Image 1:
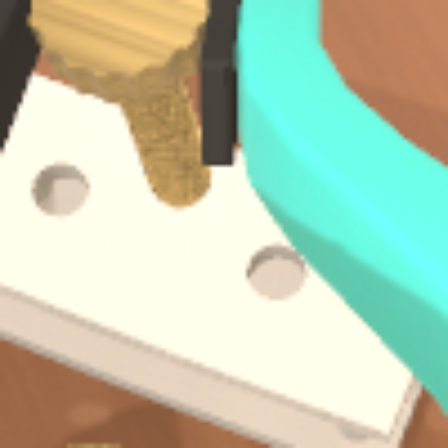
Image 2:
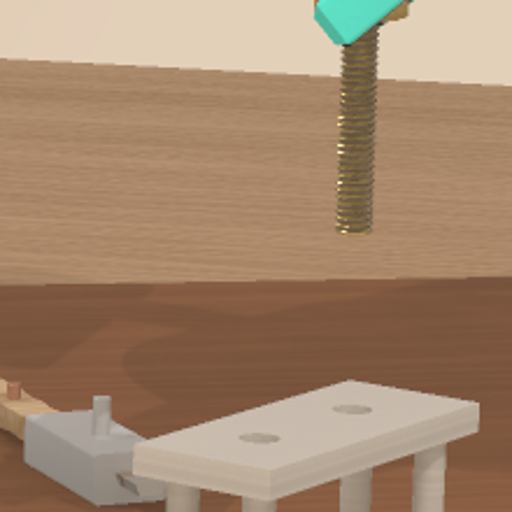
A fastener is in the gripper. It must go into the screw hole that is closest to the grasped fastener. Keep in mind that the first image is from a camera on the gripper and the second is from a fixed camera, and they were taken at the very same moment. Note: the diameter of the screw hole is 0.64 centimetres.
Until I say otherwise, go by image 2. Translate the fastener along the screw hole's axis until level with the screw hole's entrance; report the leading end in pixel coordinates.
(346, 420)
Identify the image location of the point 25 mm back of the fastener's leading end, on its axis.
(359, 73)
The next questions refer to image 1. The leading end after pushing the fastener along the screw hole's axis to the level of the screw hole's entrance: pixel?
(202, 277)
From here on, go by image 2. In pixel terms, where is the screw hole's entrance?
(352, 409)
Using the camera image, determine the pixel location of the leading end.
(354, 232)
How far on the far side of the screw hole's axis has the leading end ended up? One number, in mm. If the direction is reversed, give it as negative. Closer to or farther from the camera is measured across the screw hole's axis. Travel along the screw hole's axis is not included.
-8.0
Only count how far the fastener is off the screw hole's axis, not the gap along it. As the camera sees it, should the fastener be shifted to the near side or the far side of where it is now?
the far side
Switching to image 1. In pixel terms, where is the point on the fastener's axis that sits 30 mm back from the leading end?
(136, 42)
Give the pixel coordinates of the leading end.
(181, 179)
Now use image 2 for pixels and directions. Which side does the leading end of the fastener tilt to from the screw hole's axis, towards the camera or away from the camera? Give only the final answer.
Away
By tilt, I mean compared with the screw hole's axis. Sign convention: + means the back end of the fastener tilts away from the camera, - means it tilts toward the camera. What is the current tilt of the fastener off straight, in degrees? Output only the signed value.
-2
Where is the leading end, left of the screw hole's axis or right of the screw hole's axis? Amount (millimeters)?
Left, 0.9 mm
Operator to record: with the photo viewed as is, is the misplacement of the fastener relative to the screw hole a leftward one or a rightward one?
Leftward
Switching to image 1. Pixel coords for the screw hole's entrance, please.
(276, 272)
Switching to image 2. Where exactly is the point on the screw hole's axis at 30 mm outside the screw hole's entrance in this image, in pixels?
(360, 221)
